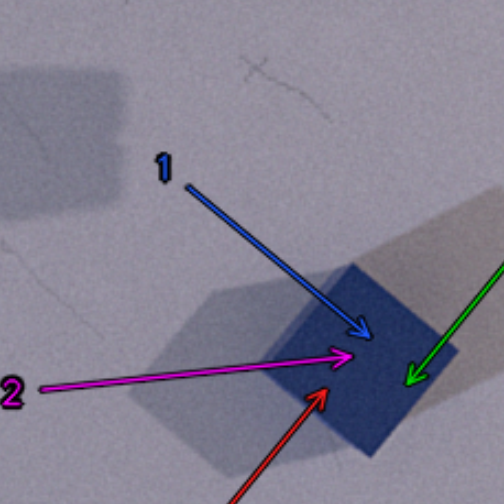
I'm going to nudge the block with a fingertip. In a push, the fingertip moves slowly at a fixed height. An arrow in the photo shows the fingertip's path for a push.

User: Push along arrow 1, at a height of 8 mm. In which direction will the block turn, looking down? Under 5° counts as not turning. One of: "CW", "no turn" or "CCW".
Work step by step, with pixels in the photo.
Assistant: The push goes from (188, 187) to (368, 336).
In the photo, it goes mostly right.
The center of mass is at (352, 358).
The push's line passes above the center of mass.
Pushing right, above the center of mass, turns it clockwise.
Answer: CW
